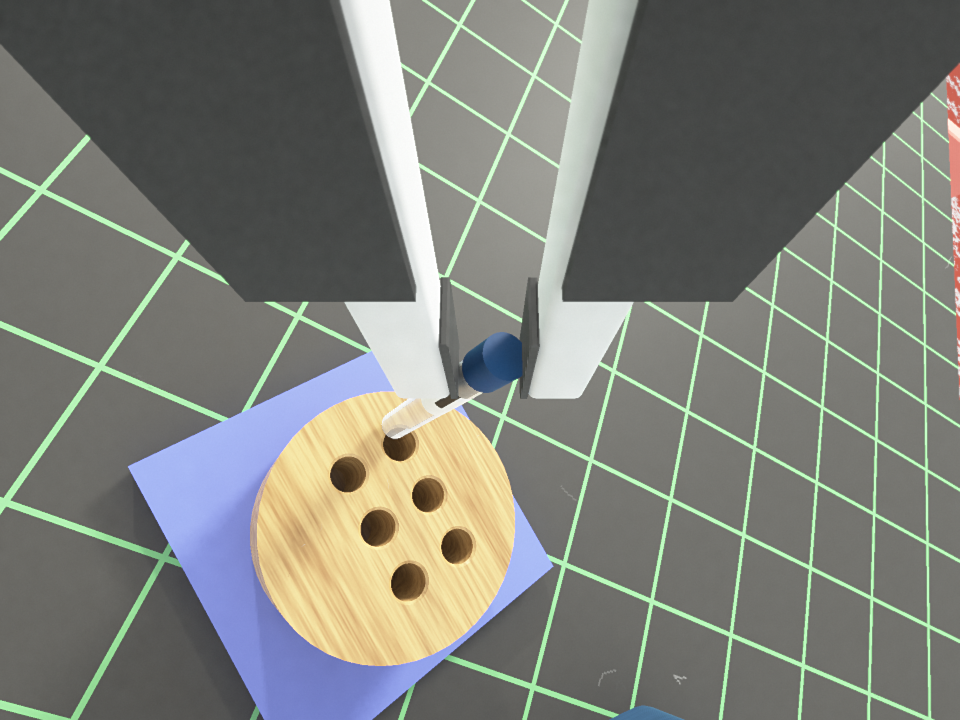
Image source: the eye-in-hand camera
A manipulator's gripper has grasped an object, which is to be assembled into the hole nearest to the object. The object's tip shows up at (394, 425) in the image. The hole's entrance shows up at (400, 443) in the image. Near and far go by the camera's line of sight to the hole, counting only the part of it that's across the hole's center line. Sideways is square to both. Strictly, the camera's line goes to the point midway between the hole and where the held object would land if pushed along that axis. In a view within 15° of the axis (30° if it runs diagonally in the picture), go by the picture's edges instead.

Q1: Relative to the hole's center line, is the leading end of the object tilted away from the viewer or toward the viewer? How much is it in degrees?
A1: toward, 2 degrees

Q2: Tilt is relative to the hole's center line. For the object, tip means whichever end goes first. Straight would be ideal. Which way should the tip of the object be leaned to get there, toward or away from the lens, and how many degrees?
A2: Away from the lens, 2°

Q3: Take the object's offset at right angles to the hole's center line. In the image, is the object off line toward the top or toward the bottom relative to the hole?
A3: Toward the top
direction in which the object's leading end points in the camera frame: [-0.44, 0.29, 0.85]
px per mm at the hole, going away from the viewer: 3.0
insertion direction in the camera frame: [-0.41, 0.28, 0.87]
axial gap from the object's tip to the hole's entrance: 3 mm
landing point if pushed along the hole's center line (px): (391, 427)
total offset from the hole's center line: 6 mm
